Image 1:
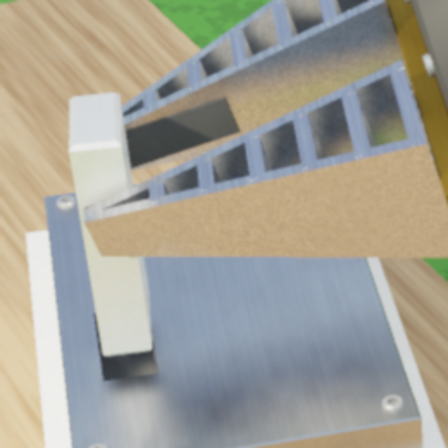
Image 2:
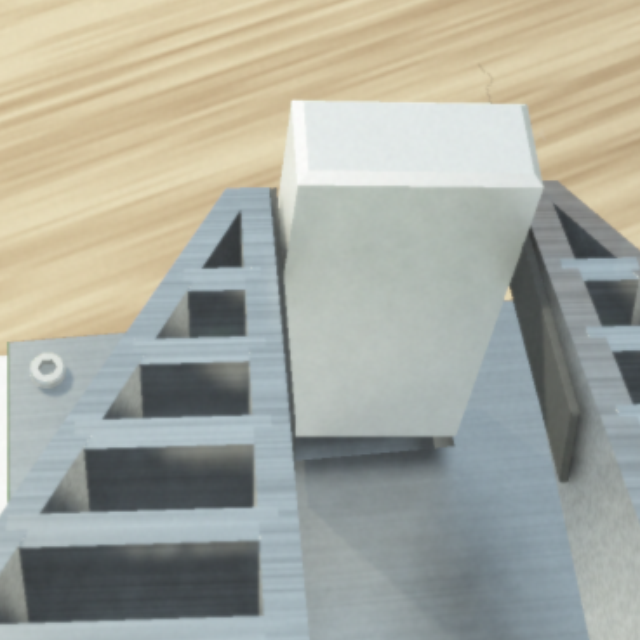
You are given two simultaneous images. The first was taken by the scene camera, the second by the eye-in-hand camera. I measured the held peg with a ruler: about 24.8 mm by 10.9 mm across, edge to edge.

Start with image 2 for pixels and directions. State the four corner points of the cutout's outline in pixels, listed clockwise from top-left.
(239, 376), (437, 359), (454, 446), (249, 464)
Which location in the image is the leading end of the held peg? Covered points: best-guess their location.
(353, 401)
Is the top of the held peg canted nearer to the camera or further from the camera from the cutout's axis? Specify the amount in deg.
Further, 1 degree
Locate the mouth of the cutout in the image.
(345, 411)
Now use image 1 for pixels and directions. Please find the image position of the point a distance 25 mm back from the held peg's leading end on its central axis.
(112, 234)
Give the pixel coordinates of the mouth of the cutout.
(125, 342)
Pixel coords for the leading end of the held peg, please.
(127, 325)
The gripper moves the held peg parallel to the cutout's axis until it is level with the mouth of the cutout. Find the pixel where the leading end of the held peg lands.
(129, 340)
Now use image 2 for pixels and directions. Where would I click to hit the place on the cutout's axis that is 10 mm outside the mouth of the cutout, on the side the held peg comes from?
(350, 373)
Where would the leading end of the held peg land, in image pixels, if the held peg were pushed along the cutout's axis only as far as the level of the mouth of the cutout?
(351, 417)
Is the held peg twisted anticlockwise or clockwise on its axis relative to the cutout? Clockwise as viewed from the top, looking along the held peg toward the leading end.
Clockwise
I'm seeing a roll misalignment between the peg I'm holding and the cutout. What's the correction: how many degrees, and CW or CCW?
4° CCW
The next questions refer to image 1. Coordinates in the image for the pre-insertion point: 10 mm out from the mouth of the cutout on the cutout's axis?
(120, 308)
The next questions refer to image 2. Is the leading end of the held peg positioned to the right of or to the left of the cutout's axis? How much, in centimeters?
Right, 0.09 cm
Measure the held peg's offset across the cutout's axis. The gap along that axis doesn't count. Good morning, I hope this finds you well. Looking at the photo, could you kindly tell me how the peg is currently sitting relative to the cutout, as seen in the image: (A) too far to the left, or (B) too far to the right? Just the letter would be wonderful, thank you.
B
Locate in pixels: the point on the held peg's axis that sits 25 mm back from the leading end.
(378, 295)
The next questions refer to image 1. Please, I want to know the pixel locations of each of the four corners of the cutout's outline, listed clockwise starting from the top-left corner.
(93, 313), (147, 305), (158, 372), (102, 381)
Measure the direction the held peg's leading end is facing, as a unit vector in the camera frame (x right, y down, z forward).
[0.01, 0.85, 0.53]
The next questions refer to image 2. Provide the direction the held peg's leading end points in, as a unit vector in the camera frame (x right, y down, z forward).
[-0.07, 0.66, 0.75]
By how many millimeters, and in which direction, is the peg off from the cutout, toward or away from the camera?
0.7 mm toward the camera
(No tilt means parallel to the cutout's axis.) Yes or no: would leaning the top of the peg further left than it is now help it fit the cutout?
yes
